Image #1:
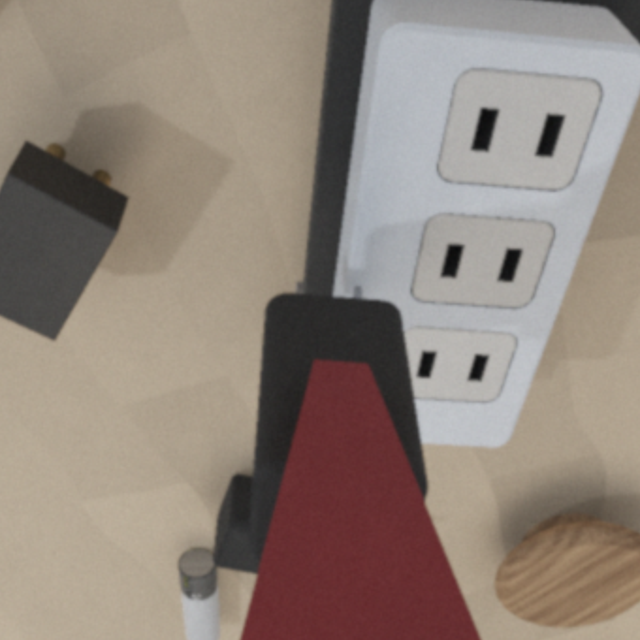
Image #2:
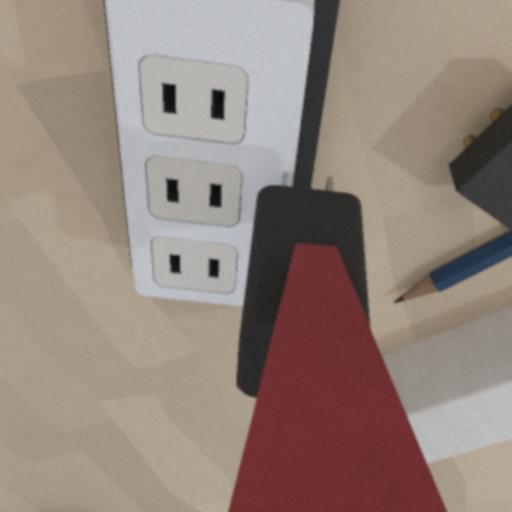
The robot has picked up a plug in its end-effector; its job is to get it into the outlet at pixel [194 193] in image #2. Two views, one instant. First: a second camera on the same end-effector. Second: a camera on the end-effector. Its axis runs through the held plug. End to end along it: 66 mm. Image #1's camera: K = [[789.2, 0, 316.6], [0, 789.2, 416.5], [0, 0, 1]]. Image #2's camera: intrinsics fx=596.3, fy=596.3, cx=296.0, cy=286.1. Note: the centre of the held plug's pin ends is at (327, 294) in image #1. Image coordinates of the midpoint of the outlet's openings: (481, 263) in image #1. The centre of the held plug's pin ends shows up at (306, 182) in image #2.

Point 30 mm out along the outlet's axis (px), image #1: (507, 350)
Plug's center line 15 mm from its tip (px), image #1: (328, 334)
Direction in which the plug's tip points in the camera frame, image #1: [-0.01, -0.66, 0.75]
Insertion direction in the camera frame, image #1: [-0.02, -0.69, 0.72]
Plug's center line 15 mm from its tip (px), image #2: (305, 215)
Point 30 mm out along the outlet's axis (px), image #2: (175, 259)
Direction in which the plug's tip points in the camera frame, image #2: [0.03, -0.71, 0.70]
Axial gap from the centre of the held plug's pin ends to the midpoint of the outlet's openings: 1.9 mm
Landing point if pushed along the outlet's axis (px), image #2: (306, 178)
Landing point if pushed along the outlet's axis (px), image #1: (327, 290)
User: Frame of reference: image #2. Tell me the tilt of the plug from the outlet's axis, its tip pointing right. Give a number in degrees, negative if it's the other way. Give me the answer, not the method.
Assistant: -0.9
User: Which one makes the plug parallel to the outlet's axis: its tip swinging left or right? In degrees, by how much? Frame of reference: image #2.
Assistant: 0.9 deg right
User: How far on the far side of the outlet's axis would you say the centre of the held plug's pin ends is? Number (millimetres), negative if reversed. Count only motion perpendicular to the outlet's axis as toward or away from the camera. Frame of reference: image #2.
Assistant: -12.2
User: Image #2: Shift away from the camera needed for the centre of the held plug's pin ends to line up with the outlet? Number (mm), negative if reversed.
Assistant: 12.2
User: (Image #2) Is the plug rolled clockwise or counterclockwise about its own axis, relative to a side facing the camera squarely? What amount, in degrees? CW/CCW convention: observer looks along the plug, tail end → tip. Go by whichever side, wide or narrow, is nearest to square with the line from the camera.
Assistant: 5.7 deg clockwise
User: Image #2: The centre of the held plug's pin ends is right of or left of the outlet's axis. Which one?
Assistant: Right
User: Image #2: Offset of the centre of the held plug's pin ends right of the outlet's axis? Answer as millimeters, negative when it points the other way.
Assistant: 31.5
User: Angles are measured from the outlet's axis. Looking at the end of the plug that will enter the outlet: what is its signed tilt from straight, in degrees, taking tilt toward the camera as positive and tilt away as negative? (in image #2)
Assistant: 2.1°
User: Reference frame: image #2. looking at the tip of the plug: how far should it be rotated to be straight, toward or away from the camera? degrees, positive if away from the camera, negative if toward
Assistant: +2.1°
